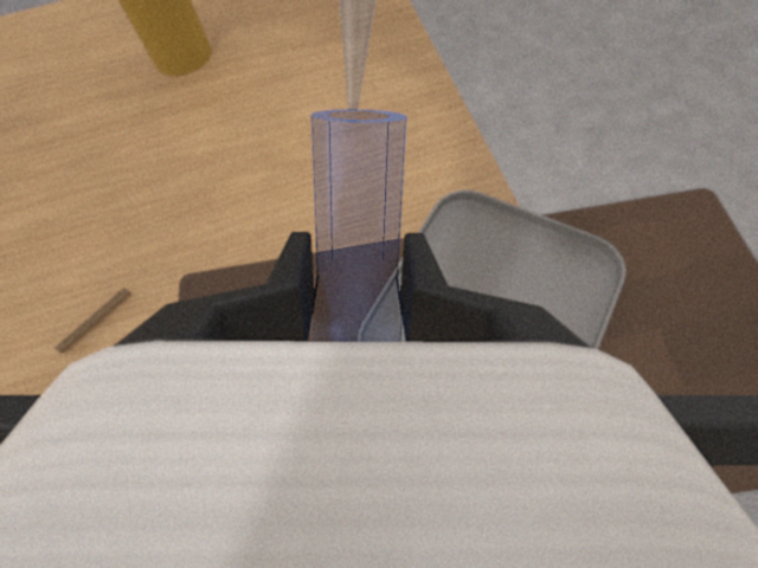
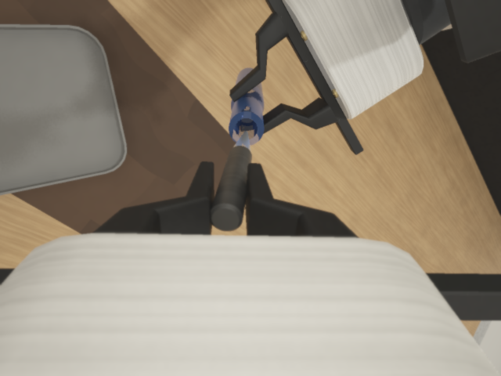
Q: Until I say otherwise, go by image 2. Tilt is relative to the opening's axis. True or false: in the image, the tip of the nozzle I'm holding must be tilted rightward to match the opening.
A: False

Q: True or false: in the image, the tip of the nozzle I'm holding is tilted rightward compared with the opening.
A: True

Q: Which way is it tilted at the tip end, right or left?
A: right

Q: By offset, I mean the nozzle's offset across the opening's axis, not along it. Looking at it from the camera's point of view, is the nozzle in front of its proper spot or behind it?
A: behind
